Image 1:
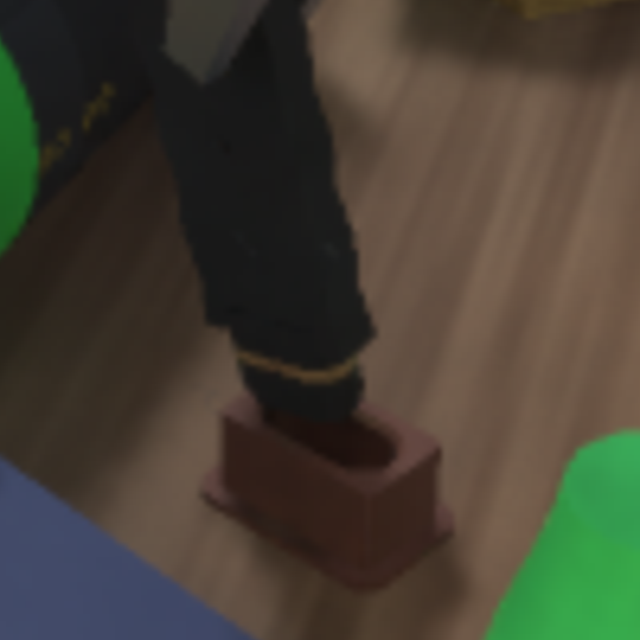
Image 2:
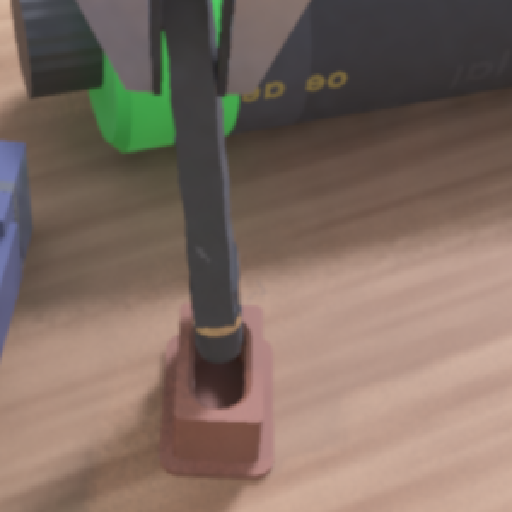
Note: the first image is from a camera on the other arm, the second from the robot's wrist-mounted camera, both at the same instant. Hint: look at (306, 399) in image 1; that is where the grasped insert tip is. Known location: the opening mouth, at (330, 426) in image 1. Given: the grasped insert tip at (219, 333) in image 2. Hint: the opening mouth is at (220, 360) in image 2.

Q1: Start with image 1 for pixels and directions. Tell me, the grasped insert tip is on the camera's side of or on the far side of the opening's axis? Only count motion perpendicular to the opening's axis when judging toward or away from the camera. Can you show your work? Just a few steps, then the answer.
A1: Image 1: lower end at (306, 399), opening at (330, 426)
Image 2: lower end at (219, 333), opening at (220, 360)
Let g be the gap along the axis, d the offset away from image 1's camera, and s the offset to the right in image 1
s ≈ -2.6 mm
In image 1 it looks 2.6 mm out along the axis: 0.79 g + 0.61 d = 2.6
In image 2 it looks -0.2 mm across the axis (right is positive): 0.78 d + 0.63 s = -0.2
Solving: g = 1.9 mm, d = 1.8 mm
So: far side
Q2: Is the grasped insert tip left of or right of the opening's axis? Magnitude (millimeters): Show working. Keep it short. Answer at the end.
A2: Lower end at (306, 399), opening at (330, 426)
Gap along the axis ≈ 1.9 mm
Pushed straight in, it lands at (305, 414)
Its miss has a component of 25.5 px left
Scale that way ≈ 9.88 px/mm
Offset = 25.5 / 9.88 = 2.6 mm
So: left, 2.6 mm
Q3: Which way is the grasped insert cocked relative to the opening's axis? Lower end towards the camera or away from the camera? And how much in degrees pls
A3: towards, 3°
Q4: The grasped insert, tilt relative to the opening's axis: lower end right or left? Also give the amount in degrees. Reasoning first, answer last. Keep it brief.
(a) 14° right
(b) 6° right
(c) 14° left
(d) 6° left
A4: Lower end at (306, 399)
30 mm back along its center line: (246, 145)
If it were straight, that would be at (319, 148)
The difference has a component of 73.6 px left
At about 10.33 px/mm, that's 73.6 / 10.33 = 7.1 mm
Its back end leans asin(7.1 / 30) = 14° that way, so its lower end points right
So: a
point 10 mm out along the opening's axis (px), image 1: (335, 346)
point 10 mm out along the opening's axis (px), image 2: (222, 314)
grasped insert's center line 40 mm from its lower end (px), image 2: (196, 82)
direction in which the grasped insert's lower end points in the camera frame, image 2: [0.08, 0.88, 0.47]
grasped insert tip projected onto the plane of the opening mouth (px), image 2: (219, 341)
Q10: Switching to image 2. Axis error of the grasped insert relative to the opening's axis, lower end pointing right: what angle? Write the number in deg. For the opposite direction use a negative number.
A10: 7
